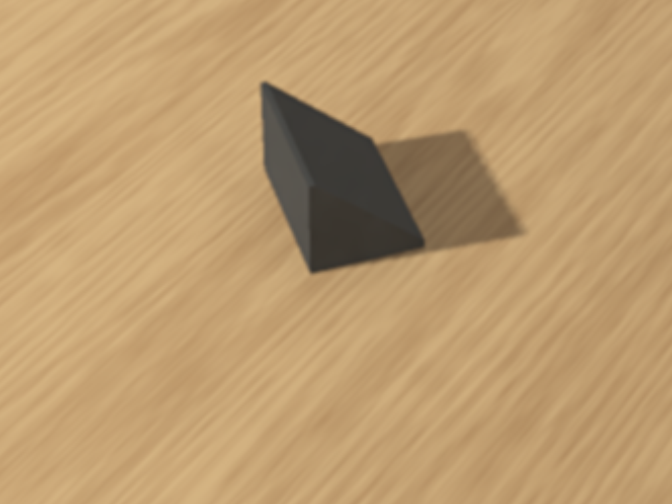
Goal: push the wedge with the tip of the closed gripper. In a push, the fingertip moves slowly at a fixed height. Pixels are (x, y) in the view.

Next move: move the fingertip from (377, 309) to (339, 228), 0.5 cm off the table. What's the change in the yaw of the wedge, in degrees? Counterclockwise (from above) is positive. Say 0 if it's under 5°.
0
